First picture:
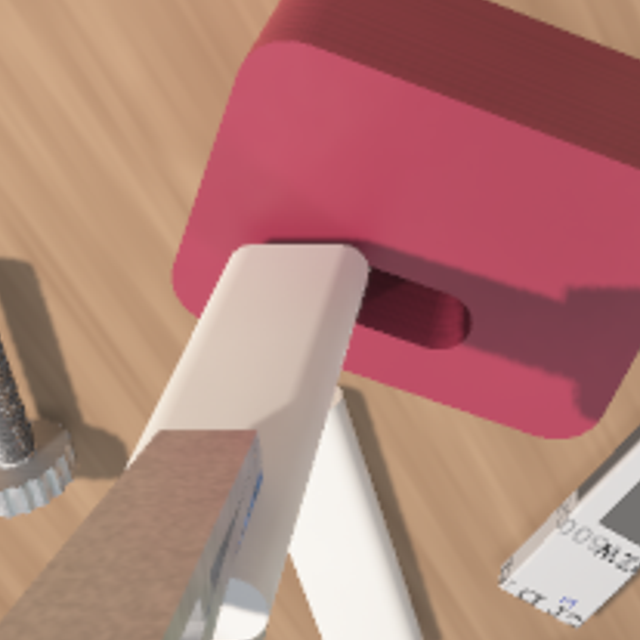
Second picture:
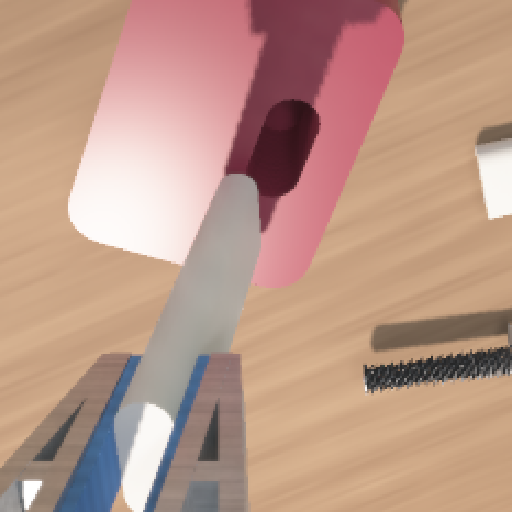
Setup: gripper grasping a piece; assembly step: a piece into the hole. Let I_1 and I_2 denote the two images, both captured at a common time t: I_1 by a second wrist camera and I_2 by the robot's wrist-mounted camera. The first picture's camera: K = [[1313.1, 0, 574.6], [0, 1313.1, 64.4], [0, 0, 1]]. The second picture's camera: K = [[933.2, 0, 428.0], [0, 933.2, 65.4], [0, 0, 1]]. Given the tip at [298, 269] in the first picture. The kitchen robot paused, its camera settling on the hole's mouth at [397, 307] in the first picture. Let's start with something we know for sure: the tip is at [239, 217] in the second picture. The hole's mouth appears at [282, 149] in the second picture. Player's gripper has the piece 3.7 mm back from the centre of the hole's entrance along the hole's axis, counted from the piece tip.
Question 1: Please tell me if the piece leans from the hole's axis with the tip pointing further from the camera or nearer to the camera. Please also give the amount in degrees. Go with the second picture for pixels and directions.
further, 1°

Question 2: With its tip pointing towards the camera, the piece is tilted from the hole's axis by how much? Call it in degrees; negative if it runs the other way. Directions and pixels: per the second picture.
-1

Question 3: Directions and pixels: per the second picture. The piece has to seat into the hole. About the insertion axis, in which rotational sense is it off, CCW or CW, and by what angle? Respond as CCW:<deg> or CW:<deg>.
CCW:23

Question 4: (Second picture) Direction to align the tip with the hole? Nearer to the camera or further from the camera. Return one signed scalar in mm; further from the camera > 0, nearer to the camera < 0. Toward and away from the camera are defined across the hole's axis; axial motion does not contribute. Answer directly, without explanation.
-14

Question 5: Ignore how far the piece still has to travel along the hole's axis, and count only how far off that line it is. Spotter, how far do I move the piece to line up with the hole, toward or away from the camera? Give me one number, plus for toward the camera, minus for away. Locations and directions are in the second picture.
+14 mm

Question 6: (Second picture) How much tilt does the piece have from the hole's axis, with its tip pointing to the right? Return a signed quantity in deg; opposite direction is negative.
6

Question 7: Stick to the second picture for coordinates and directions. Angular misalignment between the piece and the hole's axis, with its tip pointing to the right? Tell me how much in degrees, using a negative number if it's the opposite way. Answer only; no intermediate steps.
6
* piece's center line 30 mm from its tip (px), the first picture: [249, 395]
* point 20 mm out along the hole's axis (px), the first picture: [373, 399]
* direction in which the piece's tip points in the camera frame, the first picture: [0.00, -0.35, 0.93]
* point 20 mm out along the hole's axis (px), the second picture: [277, 202]
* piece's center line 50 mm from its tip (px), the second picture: [176, 388]
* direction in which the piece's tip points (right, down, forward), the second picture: [0.00, -0.35, 0.93]
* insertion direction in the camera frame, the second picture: [-0.10, -0.39, 0.92]
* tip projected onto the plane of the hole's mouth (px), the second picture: [241, 207]
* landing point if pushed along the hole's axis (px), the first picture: [304, 254]

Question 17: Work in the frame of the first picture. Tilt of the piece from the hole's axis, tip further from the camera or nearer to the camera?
further

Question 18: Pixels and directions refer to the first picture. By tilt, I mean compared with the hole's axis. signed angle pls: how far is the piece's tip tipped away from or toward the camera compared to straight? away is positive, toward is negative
+6°
